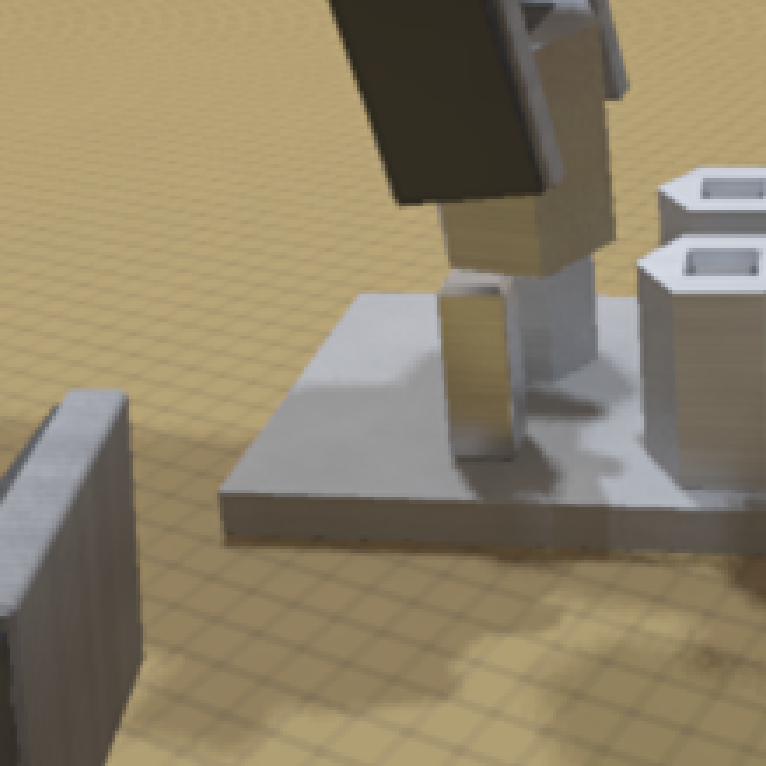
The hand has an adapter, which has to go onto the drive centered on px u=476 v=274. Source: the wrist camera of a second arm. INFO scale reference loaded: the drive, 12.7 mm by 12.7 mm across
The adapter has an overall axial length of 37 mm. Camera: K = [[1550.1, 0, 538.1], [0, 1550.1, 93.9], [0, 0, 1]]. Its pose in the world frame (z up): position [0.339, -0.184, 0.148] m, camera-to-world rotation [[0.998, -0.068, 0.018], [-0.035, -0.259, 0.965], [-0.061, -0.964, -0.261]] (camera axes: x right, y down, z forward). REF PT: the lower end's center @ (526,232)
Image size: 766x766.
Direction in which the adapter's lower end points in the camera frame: [0.09, 0.90, 0.43]
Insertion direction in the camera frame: [0.06, 0.96, 0.26]
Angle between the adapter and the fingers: 11 degrees
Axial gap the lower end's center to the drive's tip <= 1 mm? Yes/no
No
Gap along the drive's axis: 18.3 mm
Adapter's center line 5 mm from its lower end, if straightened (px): (524,202)
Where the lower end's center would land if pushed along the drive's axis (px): (533,337)
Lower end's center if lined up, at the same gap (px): (469,178)
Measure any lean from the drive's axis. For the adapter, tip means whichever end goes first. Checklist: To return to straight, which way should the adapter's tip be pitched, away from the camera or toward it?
The tip should be pitched 10° toward the camera.
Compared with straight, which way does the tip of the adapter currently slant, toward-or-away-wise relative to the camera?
Away from the camera
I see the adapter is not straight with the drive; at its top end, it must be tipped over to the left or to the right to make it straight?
It must be tipped to the right.
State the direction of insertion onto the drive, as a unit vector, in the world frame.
[0.00, 0.00, -1.00]
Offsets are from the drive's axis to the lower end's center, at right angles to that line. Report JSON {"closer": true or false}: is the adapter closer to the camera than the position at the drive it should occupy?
{"closer": true}
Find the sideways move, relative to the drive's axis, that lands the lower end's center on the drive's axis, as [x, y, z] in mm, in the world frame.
[-9.4, 29.6, 0.0]
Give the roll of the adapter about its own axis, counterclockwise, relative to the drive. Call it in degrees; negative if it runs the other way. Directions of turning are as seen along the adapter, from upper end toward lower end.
-11
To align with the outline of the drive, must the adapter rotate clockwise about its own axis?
No
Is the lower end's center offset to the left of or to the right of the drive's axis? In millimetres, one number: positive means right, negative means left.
8.9
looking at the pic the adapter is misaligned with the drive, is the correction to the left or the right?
to the left
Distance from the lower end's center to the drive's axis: 31.1 mm
